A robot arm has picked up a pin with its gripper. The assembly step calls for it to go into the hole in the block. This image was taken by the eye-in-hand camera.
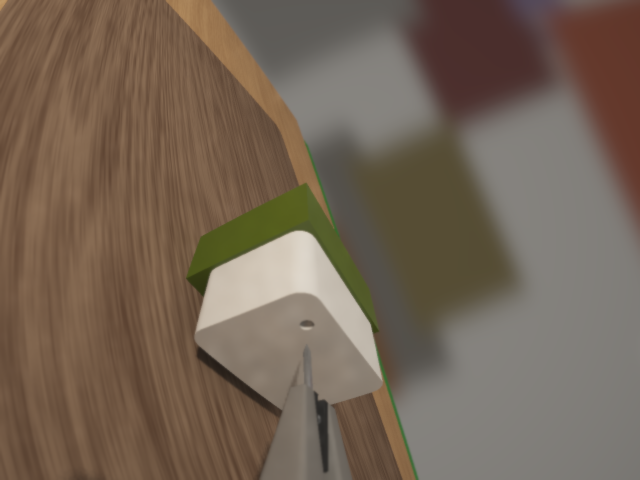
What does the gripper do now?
Swing the pin's back end 6.1° away from the camera, pivoting on its tip. Move the pin 6.9 mm towards the camera. Then slide it straight in.
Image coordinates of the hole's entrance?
[306, 324]
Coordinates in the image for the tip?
[306, 344]
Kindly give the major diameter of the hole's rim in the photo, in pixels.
15 px
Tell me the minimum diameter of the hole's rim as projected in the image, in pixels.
9 px
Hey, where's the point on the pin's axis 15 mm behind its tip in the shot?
[308, 378]
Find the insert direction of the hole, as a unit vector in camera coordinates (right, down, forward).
[-0.06, -0.58, 0.81]
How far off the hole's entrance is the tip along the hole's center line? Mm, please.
2.7 mm
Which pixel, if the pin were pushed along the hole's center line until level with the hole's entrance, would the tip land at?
[306, 337]
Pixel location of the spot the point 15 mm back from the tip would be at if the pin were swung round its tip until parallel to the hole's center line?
[308, 381]
